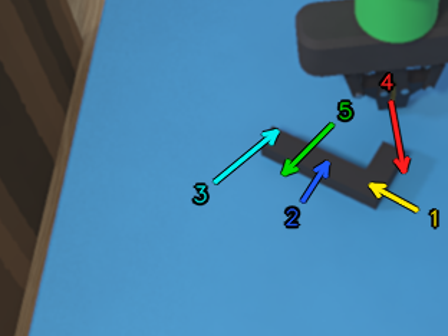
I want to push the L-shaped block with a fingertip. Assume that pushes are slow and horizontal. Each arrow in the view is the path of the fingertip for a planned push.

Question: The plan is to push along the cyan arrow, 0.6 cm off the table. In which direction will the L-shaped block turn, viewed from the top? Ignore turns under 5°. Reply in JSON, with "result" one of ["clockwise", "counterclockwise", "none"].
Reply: {"result": "clockwise"}
